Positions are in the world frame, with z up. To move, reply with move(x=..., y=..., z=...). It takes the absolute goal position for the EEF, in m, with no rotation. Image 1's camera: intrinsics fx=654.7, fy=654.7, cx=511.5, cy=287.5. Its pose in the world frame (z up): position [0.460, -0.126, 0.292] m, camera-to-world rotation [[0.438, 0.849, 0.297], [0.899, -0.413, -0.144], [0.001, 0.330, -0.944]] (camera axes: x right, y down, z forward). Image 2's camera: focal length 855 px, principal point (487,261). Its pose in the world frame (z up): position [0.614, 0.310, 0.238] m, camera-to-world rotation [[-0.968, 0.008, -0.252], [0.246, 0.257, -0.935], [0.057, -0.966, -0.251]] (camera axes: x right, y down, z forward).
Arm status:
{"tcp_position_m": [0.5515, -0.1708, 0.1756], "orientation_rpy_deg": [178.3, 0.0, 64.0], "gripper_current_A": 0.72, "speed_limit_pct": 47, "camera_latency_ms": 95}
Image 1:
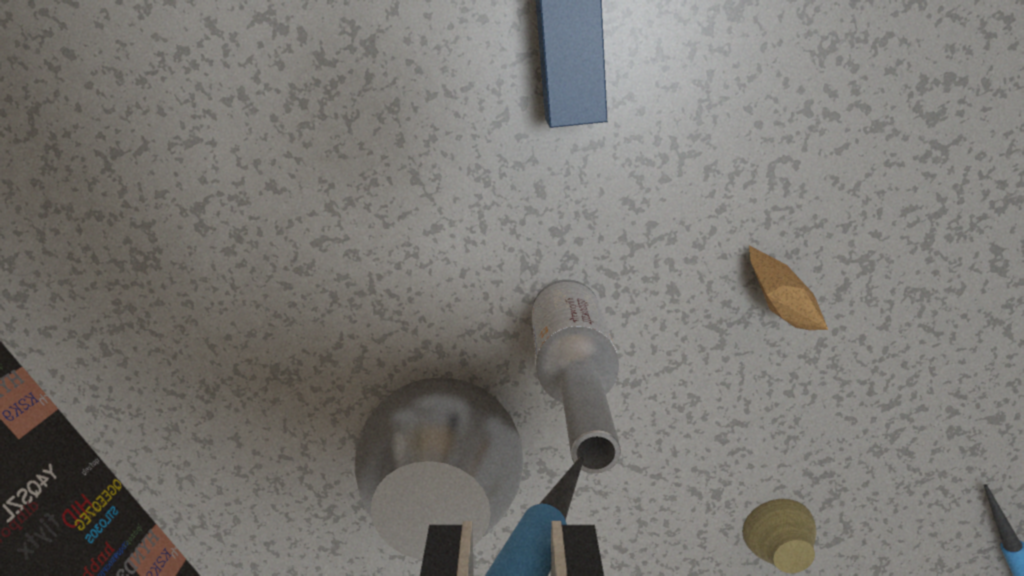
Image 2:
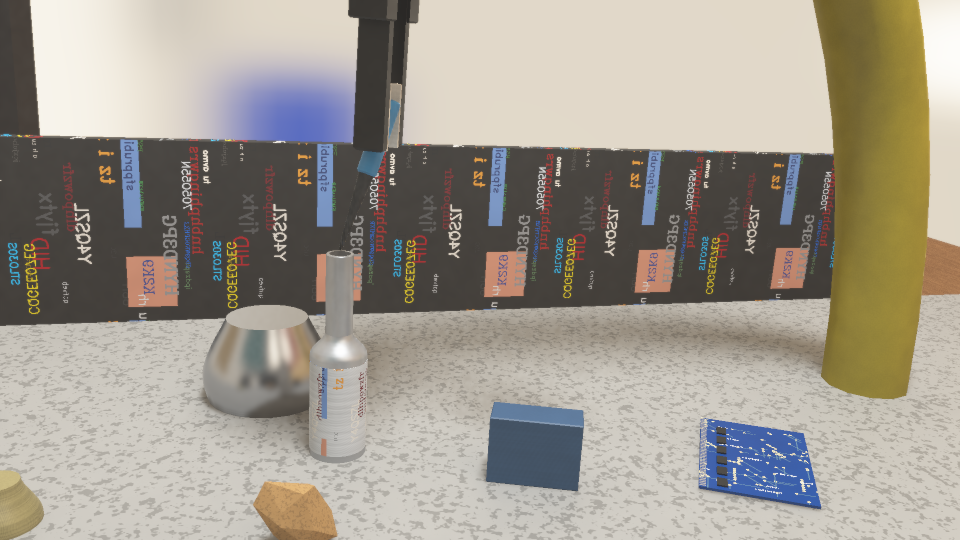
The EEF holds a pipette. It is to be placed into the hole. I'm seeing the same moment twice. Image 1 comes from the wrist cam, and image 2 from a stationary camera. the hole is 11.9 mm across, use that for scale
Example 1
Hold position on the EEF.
move(x=0.5515, y=-0.1708, z=0.1756)
